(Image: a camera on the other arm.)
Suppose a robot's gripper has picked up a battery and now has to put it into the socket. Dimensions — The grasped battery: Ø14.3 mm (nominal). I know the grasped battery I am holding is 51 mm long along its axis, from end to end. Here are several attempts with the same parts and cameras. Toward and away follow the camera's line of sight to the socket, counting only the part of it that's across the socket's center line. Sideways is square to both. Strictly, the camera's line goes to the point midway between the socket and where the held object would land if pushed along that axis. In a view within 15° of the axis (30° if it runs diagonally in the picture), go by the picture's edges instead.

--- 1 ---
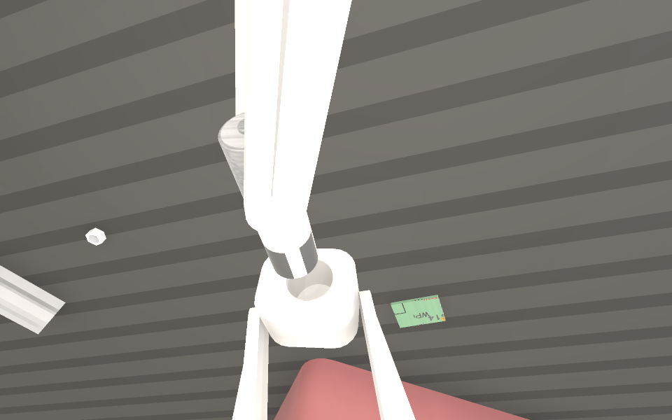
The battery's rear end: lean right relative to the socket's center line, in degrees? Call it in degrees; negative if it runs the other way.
0
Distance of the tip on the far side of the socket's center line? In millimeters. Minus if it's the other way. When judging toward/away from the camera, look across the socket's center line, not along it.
4
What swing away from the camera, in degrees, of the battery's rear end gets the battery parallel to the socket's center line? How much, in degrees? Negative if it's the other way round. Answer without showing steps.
-1
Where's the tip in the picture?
(295, 259)
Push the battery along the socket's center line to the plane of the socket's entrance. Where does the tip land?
(299, 270)

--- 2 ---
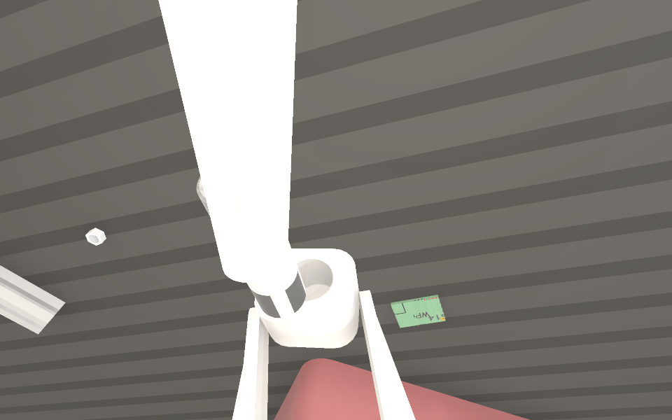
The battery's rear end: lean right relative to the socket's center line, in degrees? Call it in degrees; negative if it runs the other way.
0
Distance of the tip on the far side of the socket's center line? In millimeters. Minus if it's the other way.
-5
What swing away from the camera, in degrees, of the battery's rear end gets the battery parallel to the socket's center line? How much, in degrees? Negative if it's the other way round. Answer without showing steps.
0
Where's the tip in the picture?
(282, 296)
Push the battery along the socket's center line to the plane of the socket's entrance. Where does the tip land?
(284, 300)
